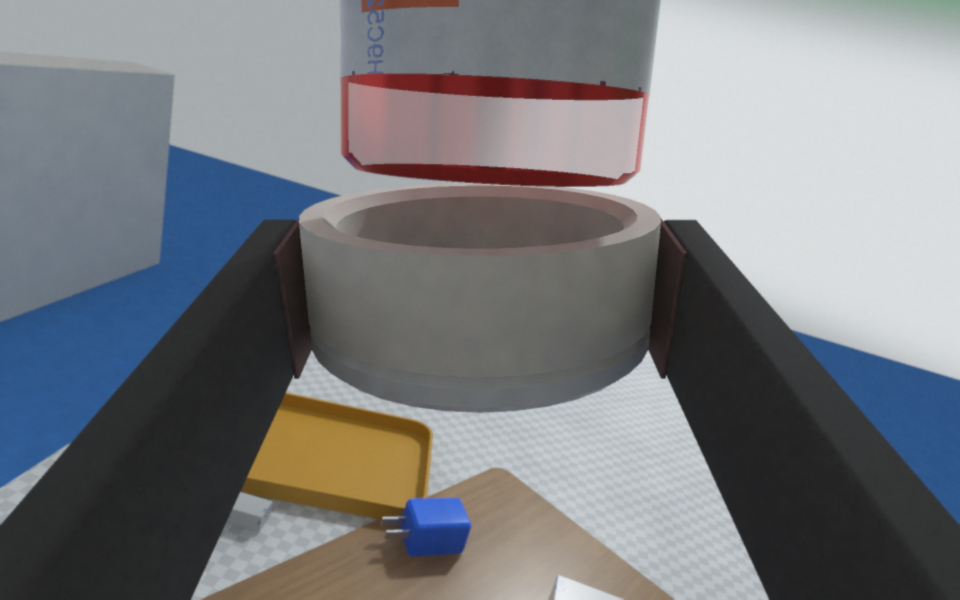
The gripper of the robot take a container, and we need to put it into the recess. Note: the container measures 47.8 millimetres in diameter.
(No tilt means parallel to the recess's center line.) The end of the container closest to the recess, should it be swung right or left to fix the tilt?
It should be swung right.
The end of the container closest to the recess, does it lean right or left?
It leans left.
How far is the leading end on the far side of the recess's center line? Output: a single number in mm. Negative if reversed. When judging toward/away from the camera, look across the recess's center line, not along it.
-5.5
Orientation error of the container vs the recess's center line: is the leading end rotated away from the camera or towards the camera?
towards
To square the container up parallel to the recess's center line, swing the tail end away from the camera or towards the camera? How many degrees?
towards, 4 degrees
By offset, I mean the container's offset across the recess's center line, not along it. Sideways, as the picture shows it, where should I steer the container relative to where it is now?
Further left
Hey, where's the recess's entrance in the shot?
(479, 209)
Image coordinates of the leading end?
(489, 173)
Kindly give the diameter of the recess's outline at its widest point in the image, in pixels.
289 px
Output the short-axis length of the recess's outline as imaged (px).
58 px
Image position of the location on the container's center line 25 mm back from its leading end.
(499, 7)
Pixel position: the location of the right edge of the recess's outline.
(621, 210)
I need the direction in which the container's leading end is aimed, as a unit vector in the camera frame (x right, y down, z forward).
[-0.05, 0.96, 0.26]
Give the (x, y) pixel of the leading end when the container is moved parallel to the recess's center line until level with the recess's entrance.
(489, 216)
